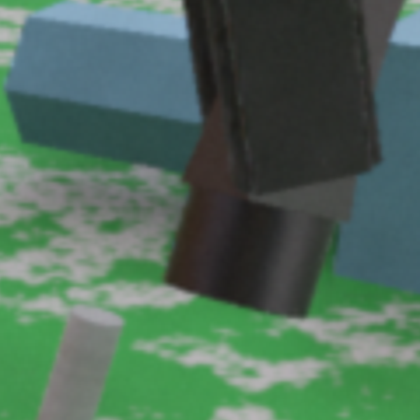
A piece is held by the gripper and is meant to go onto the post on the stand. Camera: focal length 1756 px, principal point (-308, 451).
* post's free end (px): (97, 315)
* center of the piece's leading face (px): (233, 300)
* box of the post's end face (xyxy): [70, 305, 124, 325]
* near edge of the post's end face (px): (94, 322)
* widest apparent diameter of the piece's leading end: 150 px
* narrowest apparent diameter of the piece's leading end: 10 px
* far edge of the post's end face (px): (100, 308)
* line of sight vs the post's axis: 74°
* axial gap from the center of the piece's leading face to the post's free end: 5.5 mm
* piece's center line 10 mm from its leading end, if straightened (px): (258, 226)
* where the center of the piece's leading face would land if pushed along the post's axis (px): (219, 340)

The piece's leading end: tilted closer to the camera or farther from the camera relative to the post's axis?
closer

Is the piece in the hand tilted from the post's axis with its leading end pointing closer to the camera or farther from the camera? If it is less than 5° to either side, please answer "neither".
closer

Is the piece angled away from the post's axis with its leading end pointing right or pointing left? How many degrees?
right, 2°
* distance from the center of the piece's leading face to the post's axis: 16.2 mm
